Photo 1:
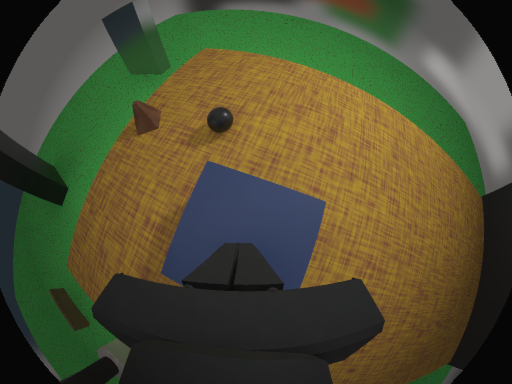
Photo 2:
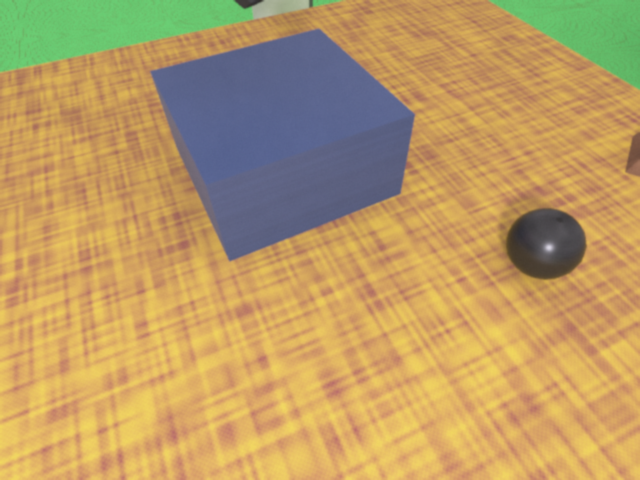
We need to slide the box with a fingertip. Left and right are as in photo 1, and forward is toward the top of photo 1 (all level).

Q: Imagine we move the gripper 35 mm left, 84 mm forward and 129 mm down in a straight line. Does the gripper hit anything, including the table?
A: Yes
